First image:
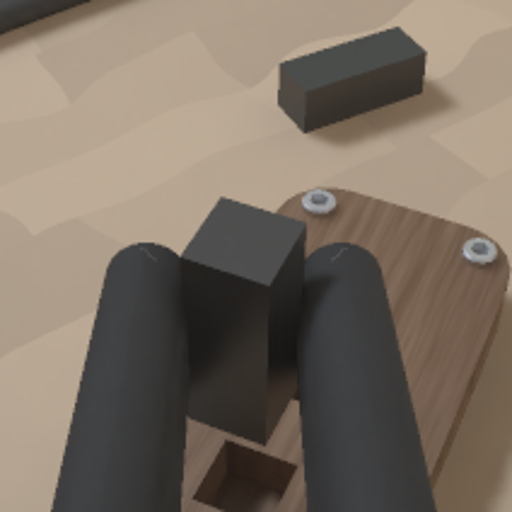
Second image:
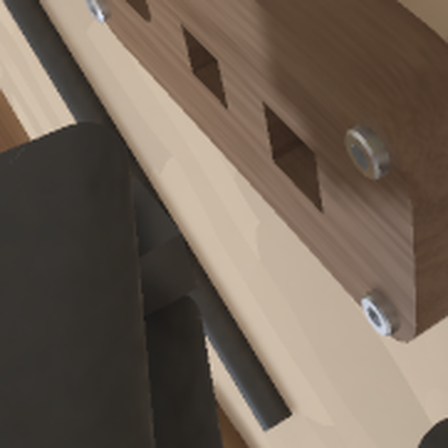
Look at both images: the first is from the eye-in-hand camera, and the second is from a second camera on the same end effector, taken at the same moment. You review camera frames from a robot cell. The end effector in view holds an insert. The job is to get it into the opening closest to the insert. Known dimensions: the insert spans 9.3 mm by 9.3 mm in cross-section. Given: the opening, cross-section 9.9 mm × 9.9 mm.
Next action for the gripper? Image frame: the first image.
It's lined up and straight, so guide it straight in.
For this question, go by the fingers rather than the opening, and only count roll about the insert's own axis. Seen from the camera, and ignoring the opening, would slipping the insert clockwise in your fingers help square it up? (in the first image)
No
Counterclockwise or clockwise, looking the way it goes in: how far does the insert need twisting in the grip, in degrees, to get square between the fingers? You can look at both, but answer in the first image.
counterclockwise, 24 degrees
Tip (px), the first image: (244, 402)
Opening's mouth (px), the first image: (245, 482)
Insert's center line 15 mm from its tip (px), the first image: (244, 312)
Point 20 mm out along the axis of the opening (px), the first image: (246, 380)
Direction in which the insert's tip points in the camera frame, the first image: [0.00, 0.72, 0.70]
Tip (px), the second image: (167, 232)
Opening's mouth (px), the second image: (293, 157)
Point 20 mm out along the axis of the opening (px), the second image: (134, 250)
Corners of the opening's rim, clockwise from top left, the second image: (261, 99), (314, 153), (323, 215), (273, 161)
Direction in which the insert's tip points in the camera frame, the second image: [0.86, -0.48, 0.15]
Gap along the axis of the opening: 16.0 mm
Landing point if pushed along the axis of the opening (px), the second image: (293, 159)
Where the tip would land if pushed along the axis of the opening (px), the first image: (243, 481)
